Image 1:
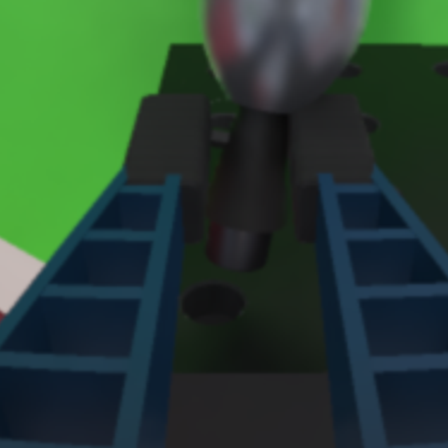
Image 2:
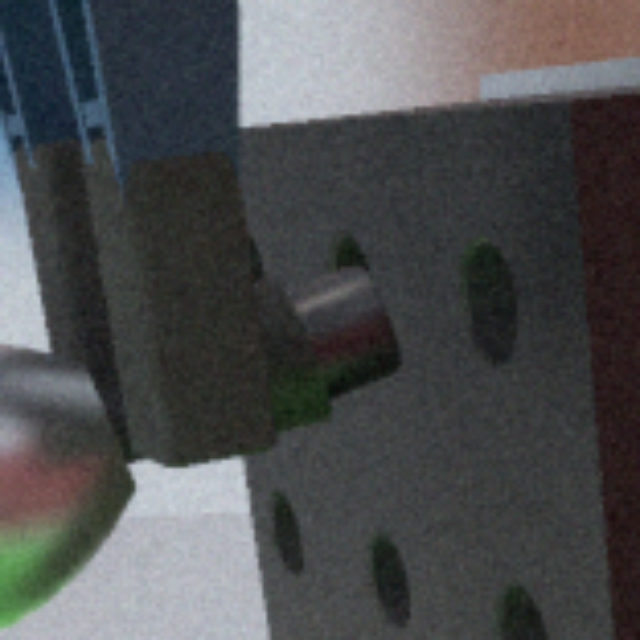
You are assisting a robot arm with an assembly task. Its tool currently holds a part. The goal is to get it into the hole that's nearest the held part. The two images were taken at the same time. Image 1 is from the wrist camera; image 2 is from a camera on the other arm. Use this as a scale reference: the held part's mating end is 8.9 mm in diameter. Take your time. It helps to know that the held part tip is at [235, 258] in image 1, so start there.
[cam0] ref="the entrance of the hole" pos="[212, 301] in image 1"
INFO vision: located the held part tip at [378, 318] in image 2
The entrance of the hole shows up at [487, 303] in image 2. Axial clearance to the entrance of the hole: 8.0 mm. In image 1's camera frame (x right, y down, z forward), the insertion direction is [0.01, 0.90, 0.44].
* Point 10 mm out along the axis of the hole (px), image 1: [210, 247]
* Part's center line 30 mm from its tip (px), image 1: [274, 48]
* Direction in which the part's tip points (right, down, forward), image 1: [-0.17, 0.96, 0.22]
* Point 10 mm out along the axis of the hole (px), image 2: [372, 322]
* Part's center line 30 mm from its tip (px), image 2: [20, 462]
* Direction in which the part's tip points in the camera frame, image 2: [0.90, -0.40, 0.14]
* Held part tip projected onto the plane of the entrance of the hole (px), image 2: [468, 303]
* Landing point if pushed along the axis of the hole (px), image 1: [236, 300]
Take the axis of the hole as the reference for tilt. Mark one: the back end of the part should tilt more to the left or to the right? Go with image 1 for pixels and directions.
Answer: left
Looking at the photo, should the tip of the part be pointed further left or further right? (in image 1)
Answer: It should be pointed further right.
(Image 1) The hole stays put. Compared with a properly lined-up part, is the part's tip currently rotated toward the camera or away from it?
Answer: The tip is rotated 13° toward the camera.
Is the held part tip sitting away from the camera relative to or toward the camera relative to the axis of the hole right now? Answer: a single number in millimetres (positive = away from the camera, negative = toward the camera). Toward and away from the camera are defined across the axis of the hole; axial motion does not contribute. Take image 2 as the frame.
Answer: 3
